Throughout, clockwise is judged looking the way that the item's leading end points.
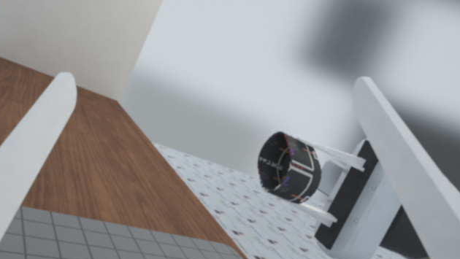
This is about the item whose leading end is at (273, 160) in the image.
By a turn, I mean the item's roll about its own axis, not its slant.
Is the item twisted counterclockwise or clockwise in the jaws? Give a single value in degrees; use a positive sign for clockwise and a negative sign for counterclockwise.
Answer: -28.6
